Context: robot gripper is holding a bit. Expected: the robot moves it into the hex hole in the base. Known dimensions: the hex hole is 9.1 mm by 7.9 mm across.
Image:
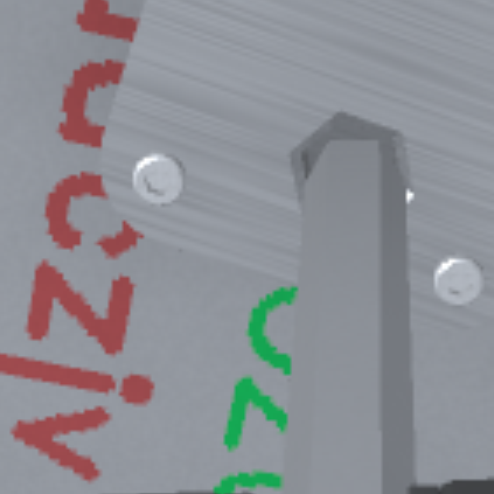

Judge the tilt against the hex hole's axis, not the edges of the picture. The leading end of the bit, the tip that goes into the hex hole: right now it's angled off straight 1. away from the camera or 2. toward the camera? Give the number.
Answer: 2

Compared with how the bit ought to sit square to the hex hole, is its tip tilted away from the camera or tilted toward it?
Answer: Toward it

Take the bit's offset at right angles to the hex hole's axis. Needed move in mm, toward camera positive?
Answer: -0.7 mm

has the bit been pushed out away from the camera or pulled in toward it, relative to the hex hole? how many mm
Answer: pulled in toward the camera, 0.7 mm

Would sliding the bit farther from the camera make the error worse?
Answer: No

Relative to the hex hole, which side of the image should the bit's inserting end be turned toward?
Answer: Left

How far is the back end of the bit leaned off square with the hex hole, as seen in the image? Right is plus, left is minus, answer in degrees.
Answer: -2°

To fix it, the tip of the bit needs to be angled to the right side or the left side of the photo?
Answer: It needs to be angled to the left side.

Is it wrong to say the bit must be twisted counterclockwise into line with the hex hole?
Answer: Yes
